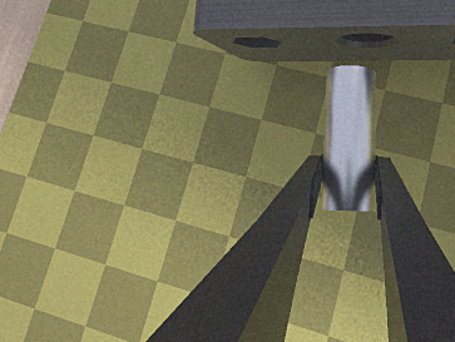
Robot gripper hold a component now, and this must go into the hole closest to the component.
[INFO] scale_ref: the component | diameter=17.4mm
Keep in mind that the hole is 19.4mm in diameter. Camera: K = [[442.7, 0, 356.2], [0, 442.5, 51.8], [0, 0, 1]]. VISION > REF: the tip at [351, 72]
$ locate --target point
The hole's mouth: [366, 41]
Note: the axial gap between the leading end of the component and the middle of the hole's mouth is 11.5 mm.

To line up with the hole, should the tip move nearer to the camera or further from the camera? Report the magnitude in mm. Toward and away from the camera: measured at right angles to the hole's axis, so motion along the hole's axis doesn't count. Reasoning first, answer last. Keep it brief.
Tip at [351, 72], hole at [366, 41]
Gap along the axis ≈ 11.5 mm
Pushed straight in, it lands at [351, 40]
Its miss has a component of 0.3 px nearer to the camera
Scale that way ≈ 0.63 px/mm
Offset = 0.3 / 0.63 = 0.5 mm
Answer: Further, 0.5 mm
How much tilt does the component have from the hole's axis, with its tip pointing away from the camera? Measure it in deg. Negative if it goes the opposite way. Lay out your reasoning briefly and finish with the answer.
If it were straight, the component would be seen about 81° from end-on
It's seen about 75° from end-on
Its rear end leans 81 - 75 = 6° nearer to the camera, so its tip points further from the camera
Answer: 6
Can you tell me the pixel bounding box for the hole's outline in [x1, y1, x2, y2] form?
[340, 34, 393, 46]
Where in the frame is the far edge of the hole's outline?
[366, 46]
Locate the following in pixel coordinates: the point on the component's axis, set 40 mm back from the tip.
[348, 190]
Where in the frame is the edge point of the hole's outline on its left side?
[340, 40]
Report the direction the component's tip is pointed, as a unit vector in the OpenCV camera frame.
[0.02, -0.95, 0.31]
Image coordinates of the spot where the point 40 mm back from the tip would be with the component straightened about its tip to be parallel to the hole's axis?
[349, 190]
